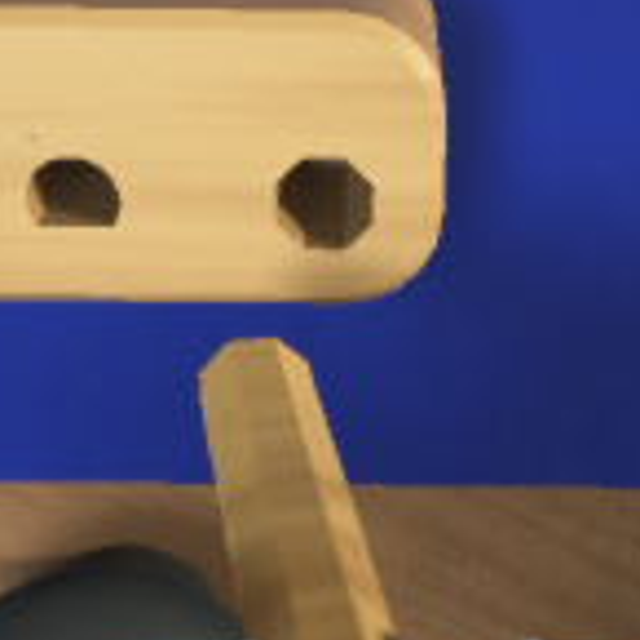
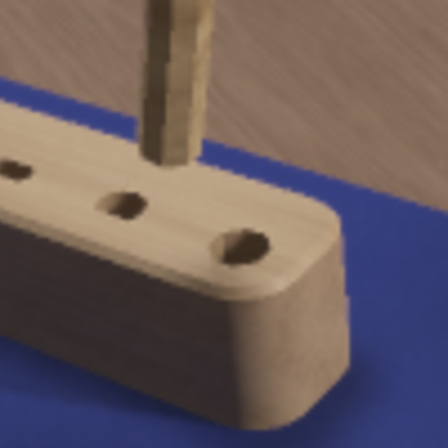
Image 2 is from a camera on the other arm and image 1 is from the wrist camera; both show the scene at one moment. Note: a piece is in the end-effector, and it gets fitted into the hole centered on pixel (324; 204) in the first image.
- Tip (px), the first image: [254, 386]
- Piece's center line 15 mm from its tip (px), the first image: [284, 505]
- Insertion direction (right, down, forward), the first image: [-0.01, -0.49, 0.87]
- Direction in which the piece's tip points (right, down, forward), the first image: [-0.20, -0.48, 0.86]
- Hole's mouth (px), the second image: [239, 247]
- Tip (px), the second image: [168, 147]
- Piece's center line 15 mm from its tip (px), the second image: [175, 49]
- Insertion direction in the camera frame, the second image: [0.13, 0.85, 0.51]
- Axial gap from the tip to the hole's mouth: 17.6 mm
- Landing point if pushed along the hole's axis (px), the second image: [183, 263]
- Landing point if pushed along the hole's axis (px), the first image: [269, 276]

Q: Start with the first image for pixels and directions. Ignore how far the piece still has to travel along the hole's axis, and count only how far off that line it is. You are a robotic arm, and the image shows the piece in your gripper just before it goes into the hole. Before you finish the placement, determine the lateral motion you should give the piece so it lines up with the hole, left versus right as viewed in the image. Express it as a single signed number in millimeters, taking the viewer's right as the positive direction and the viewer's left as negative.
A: +3.7 mm

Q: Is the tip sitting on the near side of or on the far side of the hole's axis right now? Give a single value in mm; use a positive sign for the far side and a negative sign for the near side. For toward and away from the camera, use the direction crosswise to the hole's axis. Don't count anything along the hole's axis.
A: 6.7

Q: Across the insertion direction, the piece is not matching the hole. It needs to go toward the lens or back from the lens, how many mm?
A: Toward the lens, 6.7 mm.

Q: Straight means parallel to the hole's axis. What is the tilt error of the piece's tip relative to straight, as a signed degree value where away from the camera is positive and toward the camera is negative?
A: +2°

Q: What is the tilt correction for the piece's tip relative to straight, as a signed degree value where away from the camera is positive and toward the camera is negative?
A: -2°

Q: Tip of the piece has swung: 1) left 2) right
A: 1

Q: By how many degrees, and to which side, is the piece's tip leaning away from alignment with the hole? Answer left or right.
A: 11 degrees, left

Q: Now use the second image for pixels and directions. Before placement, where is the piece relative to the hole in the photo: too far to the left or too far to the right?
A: It's too far to the left.

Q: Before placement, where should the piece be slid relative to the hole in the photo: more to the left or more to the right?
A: It should be slid more to the right.

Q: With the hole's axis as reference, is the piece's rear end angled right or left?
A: Right

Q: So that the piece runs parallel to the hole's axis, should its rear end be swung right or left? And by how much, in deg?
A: 9° left
